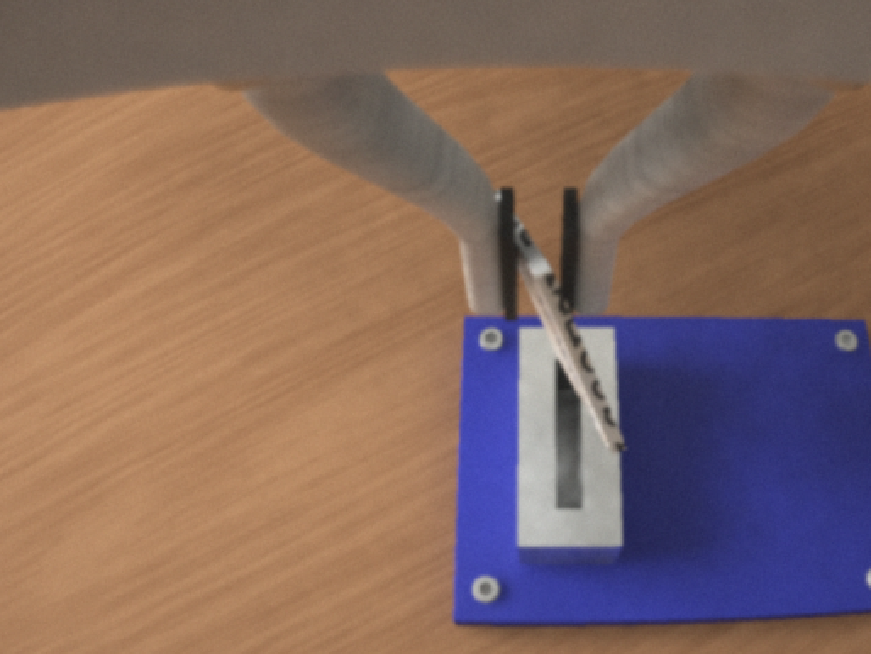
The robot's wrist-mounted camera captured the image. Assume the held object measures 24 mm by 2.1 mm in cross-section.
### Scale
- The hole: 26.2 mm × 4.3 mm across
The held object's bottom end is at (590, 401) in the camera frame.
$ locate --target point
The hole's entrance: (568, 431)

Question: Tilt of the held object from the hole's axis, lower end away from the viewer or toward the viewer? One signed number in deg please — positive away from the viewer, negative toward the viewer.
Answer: -20

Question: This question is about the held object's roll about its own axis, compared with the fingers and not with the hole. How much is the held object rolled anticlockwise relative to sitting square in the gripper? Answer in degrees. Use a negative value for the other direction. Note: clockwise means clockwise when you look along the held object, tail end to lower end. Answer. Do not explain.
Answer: 18

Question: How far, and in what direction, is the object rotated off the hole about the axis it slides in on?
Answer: 22 degrees counterclockwise

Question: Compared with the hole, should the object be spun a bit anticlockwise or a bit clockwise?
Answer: clockwise

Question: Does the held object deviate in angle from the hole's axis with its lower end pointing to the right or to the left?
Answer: right

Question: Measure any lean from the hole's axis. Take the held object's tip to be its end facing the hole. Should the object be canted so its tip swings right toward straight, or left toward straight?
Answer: Left
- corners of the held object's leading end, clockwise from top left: (559, 359), (570, 353), (626, 449), (613, 456)
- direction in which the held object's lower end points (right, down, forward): [0.33, 0.69, 0.64]
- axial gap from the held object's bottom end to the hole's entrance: 13.2 mm
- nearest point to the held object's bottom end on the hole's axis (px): (571, 400)
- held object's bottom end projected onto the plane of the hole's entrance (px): (585, 432)
